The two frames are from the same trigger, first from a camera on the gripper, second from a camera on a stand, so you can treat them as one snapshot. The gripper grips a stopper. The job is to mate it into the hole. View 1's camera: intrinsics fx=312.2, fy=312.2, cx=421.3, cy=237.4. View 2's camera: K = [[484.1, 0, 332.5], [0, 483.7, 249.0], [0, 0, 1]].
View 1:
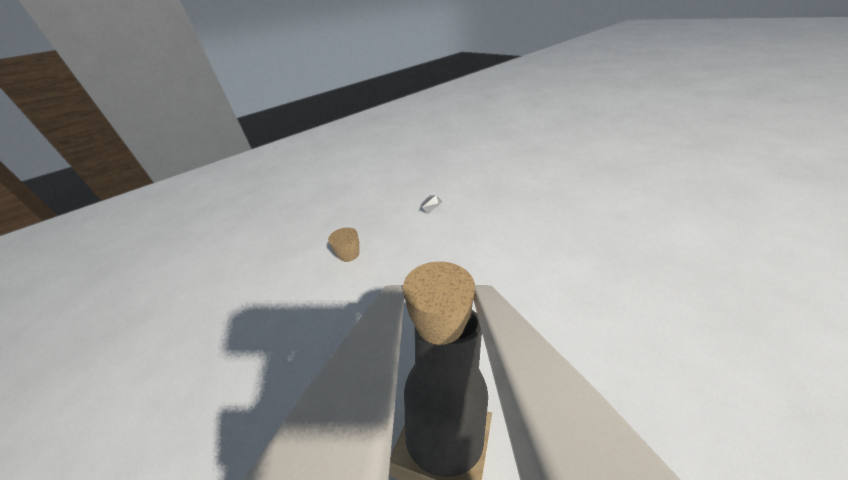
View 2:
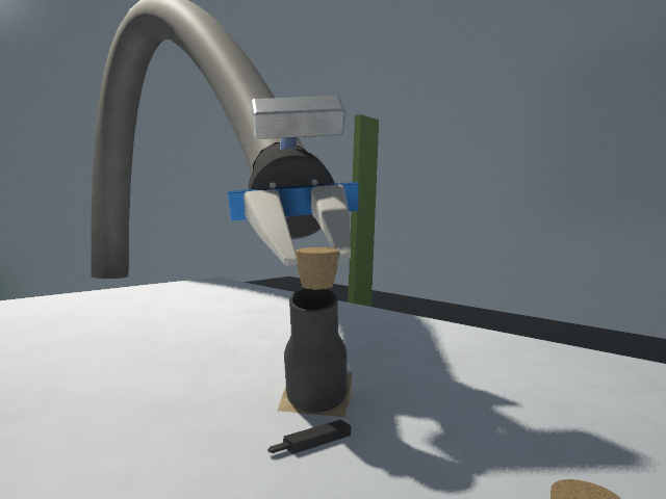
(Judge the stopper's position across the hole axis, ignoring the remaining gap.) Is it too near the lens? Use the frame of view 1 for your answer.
Yes
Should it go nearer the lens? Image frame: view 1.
No
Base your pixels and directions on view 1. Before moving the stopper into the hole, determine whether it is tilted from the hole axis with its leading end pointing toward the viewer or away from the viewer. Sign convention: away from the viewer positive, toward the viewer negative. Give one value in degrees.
16.2
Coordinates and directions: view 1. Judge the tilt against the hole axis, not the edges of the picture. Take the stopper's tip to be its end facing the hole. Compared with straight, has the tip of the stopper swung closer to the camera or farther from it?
farther
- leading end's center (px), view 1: [440, 324]
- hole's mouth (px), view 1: [448, 320]
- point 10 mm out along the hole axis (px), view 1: [449, 300]
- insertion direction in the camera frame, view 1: [0.00, 0.93, 0.36]
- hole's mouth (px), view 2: [313, 298]
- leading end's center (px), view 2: [317, 285]
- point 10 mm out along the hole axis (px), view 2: [312, 284]
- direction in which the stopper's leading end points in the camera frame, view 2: [0.01, 0.99, 0.14]
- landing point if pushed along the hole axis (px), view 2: [317, 291]
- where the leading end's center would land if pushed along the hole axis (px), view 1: [439, 332]
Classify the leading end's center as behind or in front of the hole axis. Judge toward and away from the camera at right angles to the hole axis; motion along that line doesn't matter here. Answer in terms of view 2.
behind
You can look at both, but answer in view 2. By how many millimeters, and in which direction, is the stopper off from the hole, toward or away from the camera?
8.6 mm away from the camera
